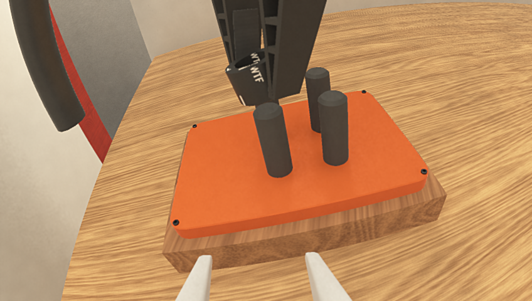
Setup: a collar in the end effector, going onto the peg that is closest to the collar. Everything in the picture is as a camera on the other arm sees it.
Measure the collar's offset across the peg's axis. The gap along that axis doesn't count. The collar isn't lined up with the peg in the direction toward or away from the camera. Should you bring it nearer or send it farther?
Farther
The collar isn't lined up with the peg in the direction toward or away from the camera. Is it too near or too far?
Too near
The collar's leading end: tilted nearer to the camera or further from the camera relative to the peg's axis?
Nearer
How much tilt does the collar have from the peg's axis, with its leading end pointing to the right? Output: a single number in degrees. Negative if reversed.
10
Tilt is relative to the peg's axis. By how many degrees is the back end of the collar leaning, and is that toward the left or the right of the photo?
10°, toward the left.
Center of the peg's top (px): (266, 108)
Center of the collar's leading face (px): (265, 91)
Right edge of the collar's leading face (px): (290, 81)
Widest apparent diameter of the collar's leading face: 54 px
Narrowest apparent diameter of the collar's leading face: 21 px
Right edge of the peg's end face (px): (278, 105)
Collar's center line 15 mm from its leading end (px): (253, 65)
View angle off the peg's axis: 61°
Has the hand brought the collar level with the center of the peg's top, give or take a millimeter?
No
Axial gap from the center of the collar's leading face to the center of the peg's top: 13.4 mm
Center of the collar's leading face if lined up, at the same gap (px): (262, 86)
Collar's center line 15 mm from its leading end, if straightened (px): (259, 64)
